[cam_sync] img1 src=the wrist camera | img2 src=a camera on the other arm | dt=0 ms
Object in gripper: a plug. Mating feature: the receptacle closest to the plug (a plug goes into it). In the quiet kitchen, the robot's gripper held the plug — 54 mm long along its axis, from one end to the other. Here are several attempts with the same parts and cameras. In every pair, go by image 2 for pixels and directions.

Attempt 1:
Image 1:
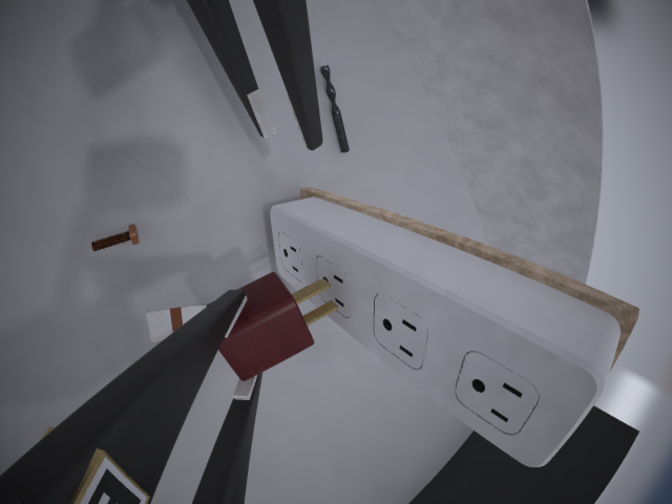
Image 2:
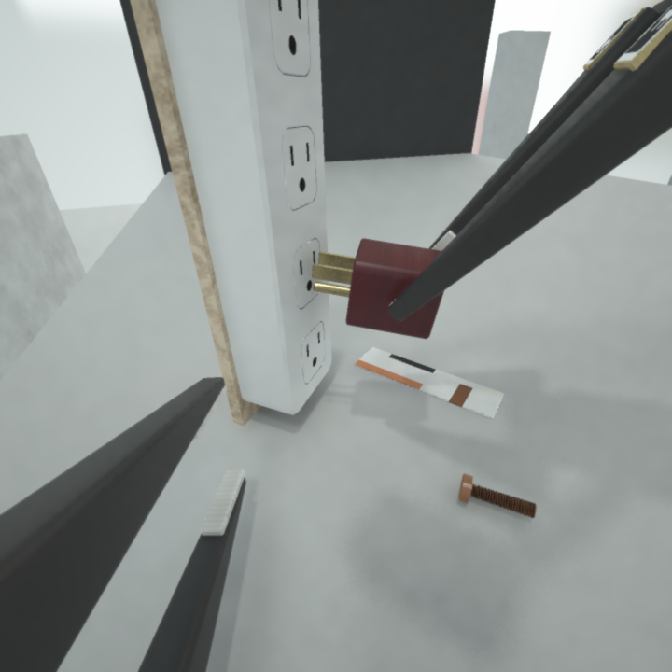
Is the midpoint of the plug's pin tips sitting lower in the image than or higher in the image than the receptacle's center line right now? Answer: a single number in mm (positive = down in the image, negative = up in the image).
0.0
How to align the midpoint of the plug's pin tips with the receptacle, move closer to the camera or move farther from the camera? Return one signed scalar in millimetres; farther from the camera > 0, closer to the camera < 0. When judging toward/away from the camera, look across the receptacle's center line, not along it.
0.0

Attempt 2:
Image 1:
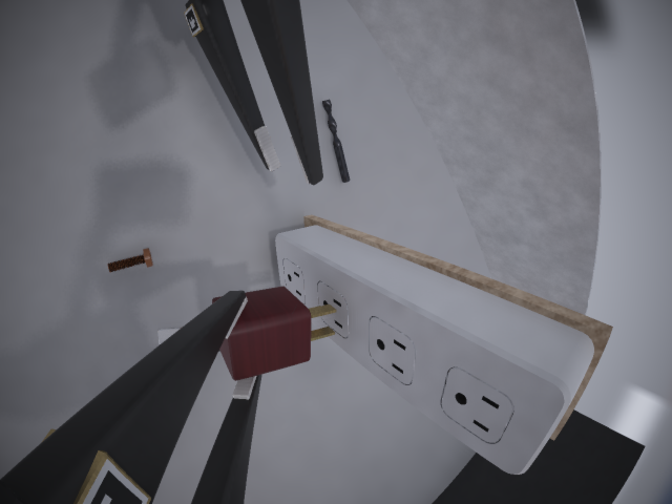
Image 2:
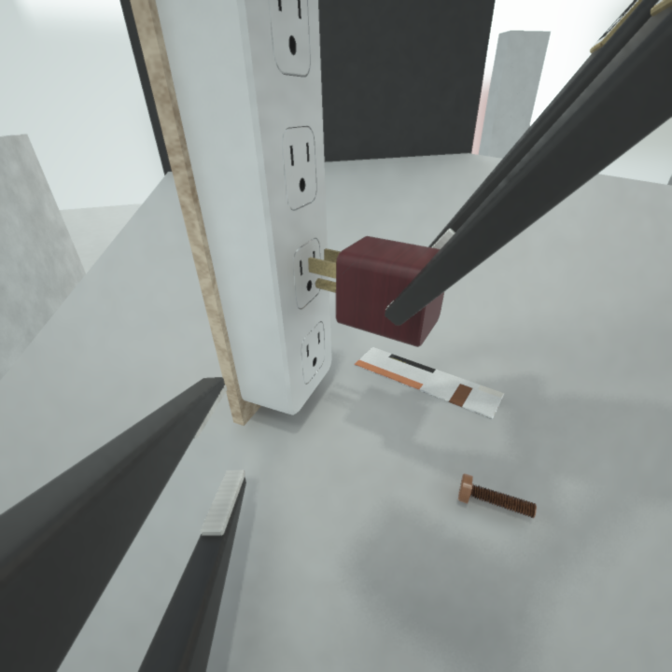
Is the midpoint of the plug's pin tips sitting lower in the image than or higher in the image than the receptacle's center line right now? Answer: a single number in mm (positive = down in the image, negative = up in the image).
-1.8

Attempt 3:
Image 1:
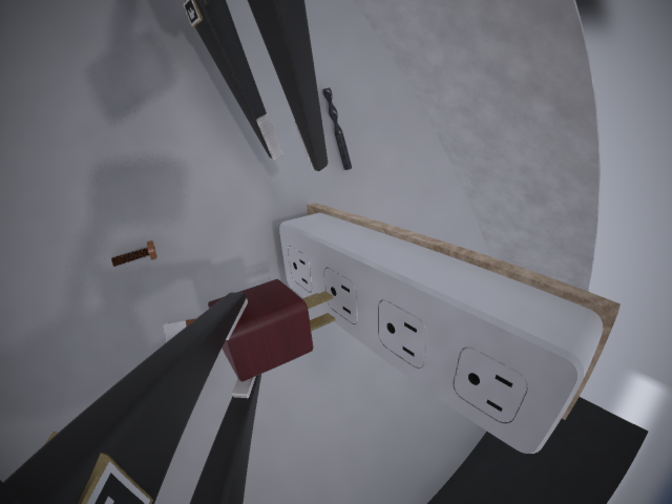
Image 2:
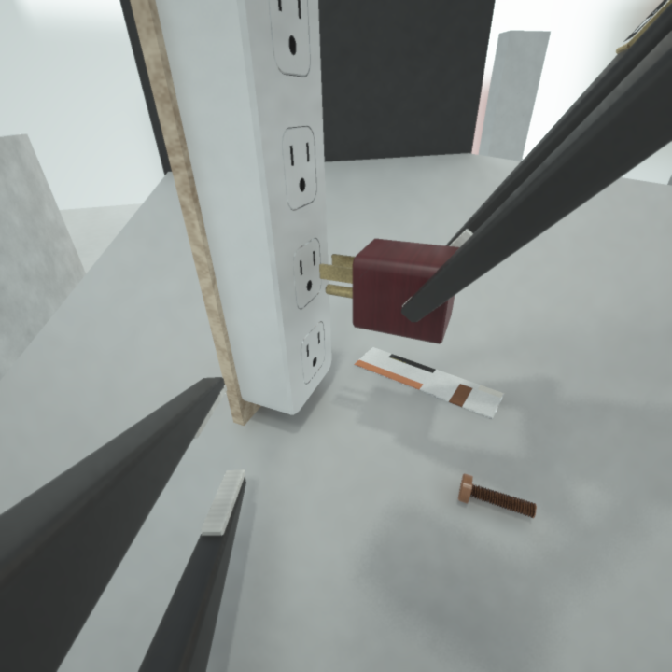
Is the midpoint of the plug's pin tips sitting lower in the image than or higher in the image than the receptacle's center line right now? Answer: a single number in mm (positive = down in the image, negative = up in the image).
0.2
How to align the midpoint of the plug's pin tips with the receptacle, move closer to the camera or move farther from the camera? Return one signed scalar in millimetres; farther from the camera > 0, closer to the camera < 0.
-0.1
